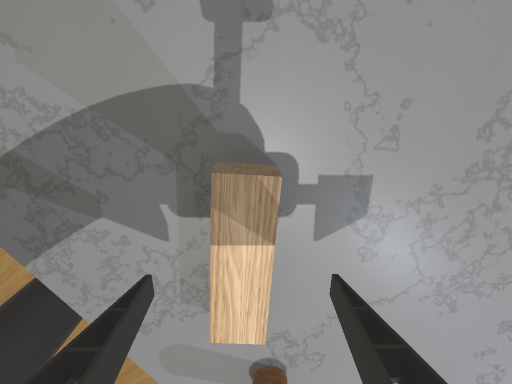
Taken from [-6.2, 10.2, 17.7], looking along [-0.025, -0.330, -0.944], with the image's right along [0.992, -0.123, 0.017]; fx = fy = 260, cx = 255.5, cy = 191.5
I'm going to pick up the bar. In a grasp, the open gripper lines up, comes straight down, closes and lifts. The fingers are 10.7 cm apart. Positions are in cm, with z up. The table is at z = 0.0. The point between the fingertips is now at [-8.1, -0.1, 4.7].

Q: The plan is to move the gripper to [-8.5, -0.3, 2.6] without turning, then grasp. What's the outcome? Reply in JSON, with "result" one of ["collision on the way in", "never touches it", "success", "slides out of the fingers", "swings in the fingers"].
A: {"result": "success"}
